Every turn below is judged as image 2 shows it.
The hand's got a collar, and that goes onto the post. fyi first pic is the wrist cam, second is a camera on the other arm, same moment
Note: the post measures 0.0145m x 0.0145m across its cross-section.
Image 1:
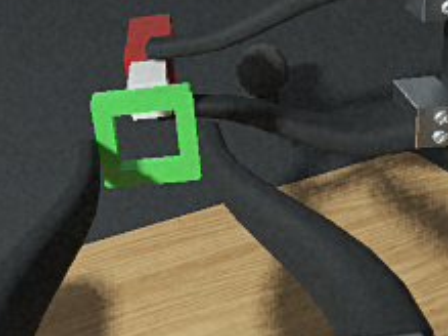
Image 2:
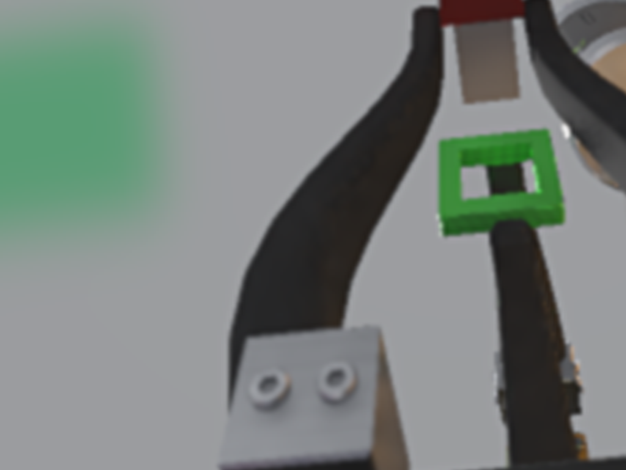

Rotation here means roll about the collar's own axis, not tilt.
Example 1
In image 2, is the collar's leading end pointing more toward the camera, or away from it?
toward
